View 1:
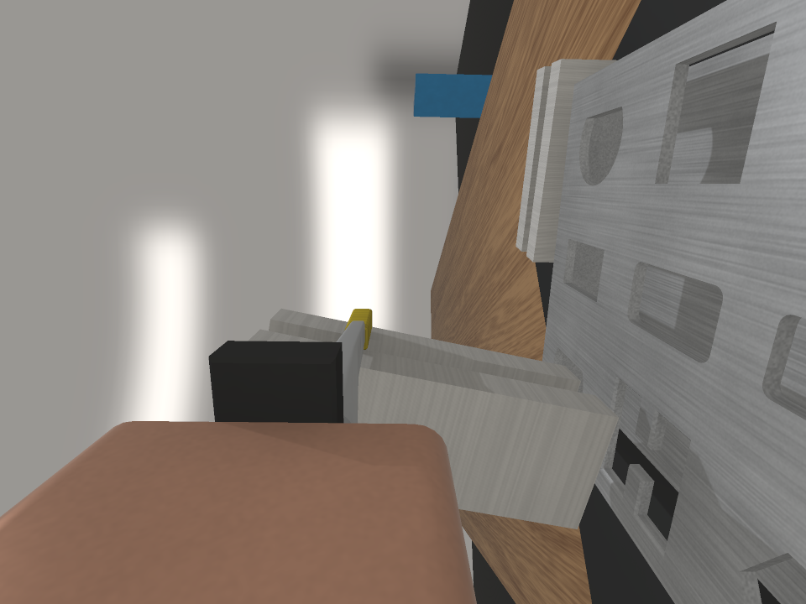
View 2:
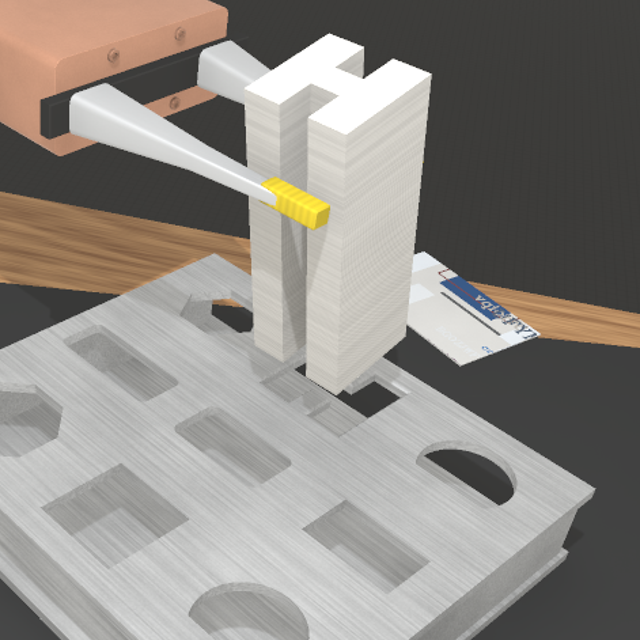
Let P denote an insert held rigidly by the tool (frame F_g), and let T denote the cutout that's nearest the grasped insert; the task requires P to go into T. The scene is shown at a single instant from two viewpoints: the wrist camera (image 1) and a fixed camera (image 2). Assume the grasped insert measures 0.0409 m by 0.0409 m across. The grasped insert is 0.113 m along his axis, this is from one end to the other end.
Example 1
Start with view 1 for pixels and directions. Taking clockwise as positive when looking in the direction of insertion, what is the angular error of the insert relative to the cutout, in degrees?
-2°
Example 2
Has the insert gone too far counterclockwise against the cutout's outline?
Yes
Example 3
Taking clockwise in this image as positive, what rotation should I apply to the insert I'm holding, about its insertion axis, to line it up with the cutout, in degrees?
+2°
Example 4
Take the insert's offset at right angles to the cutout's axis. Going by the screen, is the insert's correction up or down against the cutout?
The correction is down on the screen.
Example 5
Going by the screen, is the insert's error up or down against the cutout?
The error is up on the screen.
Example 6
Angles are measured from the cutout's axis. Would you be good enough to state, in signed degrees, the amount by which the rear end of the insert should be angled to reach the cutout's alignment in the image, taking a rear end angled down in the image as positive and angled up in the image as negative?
+9°
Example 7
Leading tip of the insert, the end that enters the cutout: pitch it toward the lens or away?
Toward the lens
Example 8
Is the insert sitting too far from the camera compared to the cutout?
No
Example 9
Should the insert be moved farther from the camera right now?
Yes
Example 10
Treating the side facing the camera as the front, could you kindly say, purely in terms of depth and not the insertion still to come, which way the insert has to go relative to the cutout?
Toward the back
